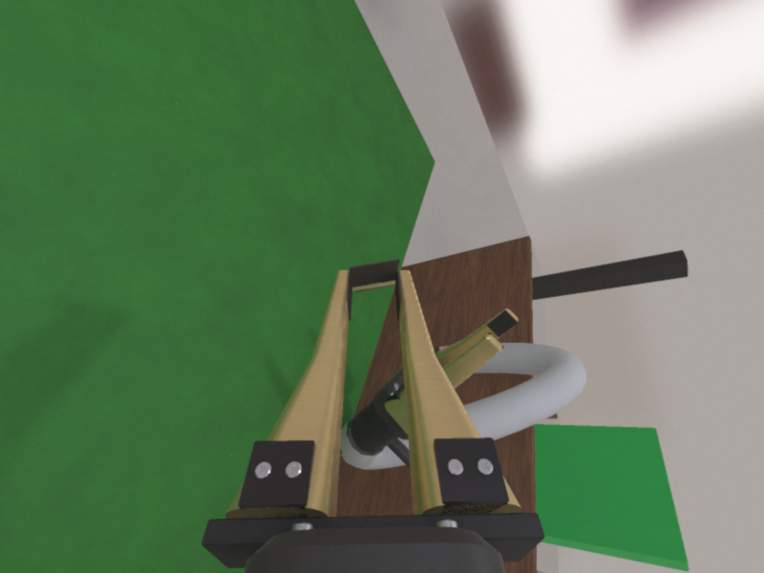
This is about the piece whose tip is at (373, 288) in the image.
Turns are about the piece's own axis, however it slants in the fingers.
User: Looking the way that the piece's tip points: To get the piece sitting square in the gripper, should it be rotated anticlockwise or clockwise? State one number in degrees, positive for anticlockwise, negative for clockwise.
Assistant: -10
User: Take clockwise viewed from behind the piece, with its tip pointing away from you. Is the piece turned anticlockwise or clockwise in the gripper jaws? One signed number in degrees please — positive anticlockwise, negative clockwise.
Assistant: 10
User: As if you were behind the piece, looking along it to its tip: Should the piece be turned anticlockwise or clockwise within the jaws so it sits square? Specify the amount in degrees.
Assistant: clockwise, 10 deg
